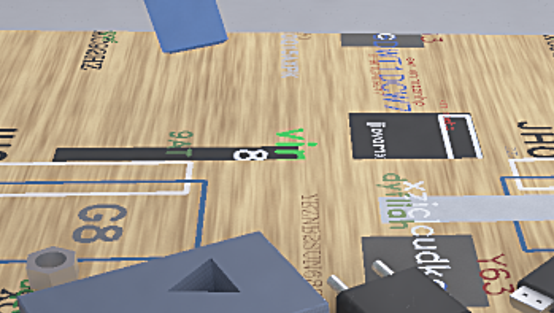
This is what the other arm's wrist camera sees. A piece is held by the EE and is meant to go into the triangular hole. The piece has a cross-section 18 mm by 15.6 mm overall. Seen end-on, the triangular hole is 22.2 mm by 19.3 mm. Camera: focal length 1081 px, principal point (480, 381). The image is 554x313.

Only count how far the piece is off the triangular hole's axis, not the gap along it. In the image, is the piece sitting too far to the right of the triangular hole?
Yes
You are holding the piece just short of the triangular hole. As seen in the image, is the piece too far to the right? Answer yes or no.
Yes
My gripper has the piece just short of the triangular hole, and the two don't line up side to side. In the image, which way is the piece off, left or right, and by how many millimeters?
Right, 5.3 mm
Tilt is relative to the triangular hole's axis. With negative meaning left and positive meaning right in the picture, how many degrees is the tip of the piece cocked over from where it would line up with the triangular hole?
13°
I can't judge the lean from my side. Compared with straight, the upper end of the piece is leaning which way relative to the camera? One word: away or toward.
away
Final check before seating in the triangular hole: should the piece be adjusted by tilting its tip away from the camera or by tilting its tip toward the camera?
It should be adjusted by tilting its tip 5° away from the camera.
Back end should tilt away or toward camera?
toward
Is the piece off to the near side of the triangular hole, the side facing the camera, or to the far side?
far
